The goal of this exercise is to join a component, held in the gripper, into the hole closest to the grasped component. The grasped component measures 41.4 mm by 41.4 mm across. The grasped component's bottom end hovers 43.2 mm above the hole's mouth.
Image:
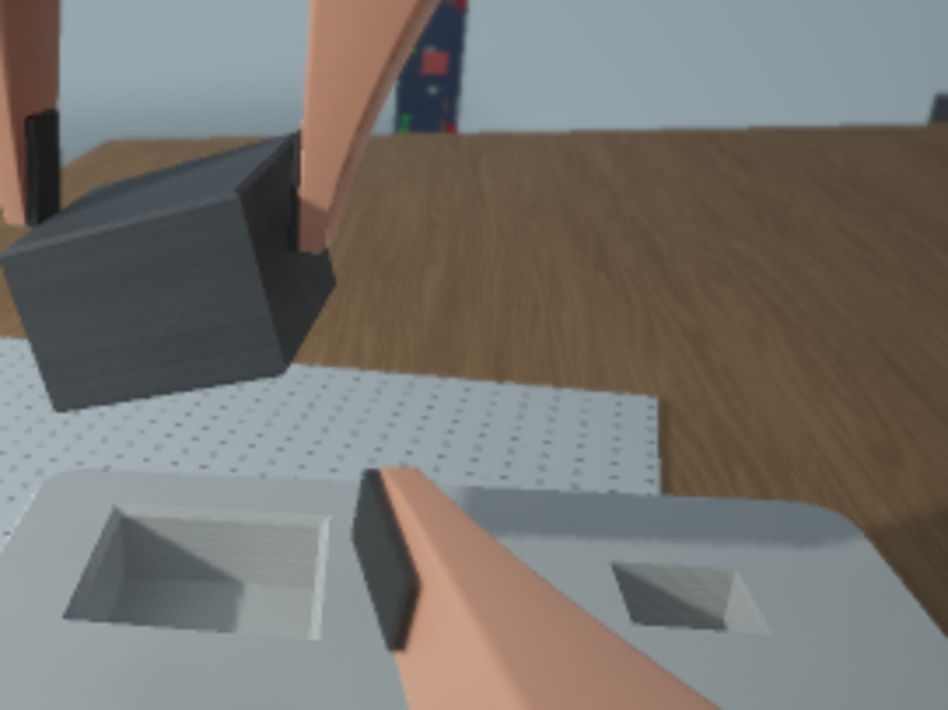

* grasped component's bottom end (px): [201, 349]
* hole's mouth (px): [204, 563]
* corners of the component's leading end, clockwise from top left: [138, 330], [332, 291], [283, 375], [61, 412]
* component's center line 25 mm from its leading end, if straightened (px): [198, 207]
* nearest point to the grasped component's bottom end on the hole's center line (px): [200, 352]

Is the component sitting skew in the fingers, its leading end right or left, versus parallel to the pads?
right

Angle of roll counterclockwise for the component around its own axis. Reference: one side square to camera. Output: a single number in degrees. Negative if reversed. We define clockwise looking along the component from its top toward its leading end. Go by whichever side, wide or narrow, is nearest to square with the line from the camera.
-22

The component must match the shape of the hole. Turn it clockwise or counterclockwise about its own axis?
counterclockwise

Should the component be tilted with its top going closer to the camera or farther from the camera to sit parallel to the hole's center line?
closer
